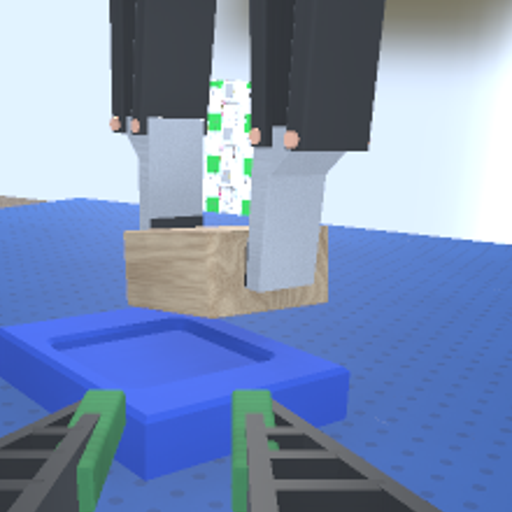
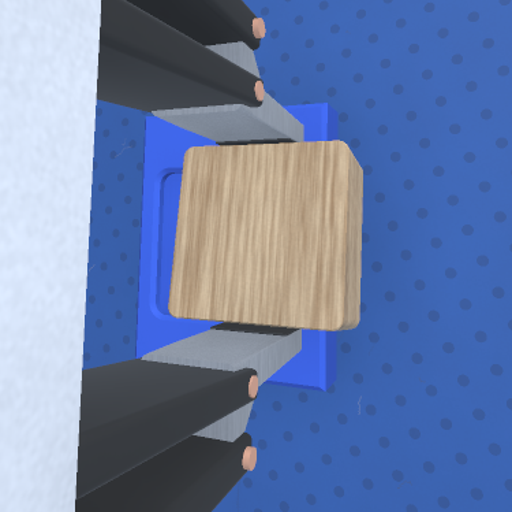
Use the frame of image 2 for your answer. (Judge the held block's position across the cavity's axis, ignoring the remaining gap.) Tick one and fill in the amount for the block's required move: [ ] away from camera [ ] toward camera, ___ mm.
Away from camera, 30 mm

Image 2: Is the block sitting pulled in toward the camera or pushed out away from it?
Pulled in toward the camera, 30 mm.

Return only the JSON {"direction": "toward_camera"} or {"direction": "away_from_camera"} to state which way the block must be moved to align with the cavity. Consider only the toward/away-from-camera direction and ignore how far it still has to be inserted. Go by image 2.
{"direction": "away_from_camera"}

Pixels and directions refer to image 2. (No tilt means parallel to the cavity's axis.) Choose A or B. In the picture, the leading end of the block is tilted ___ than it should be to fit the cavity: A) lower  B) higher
A

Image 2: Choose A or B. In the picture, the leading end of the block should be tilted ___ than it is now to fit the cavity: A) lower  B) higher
B

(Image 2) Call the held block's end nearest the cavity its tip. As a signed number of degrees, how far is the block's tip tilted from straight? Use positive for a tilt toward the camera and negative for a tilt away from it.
-2°

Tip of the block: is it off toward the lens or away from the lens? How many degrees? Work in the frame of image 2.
Away from the lens, 2°
